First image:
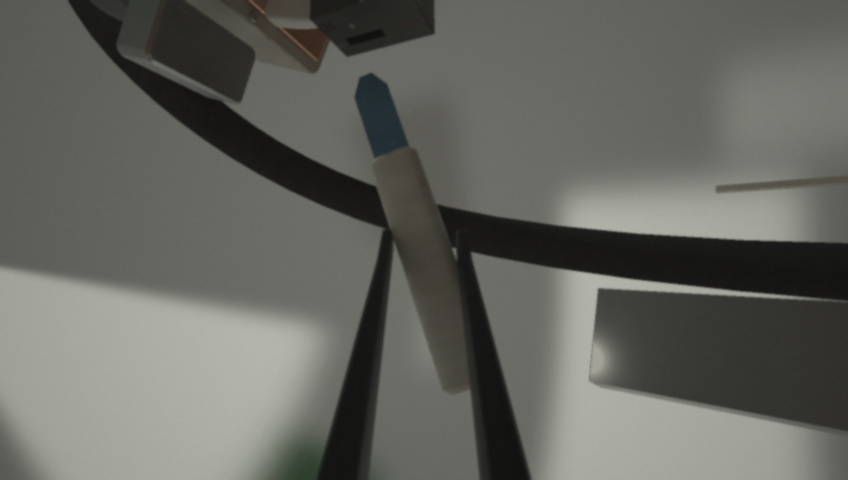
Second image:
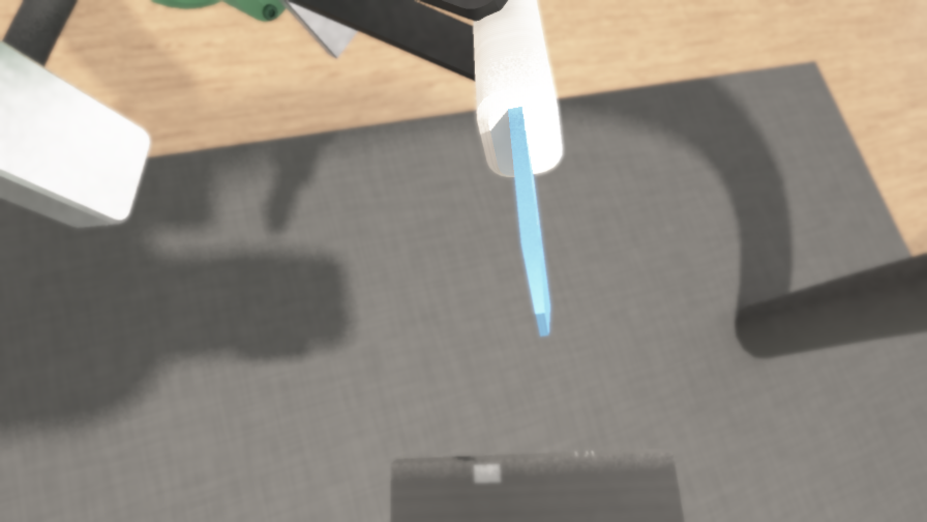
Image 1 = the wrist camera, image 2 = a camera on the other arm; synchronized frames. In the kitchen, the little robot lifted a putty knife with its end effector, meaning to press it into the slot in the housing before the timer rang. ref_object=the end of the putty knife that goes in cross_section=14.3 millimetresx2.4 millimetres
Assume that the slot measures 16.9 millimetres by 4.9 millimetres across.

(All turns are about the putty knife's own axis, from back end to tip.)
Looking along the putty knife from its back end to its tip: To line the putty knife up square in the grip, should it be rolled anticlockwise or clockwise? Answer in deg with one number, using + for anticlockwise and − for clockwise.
-11
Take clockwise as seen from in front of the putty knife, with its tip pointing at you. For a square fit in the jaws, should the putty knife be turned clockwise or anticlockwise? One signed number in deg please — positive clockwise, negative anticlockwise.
-11
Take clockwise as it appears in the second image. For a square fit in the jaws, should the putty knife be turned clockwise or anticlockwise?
Anticlockwise
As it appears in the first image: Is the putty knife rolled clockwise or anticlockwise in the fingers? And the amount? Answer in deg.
11° anticlockwise
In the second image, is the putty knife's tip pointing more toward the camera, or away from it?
Toward
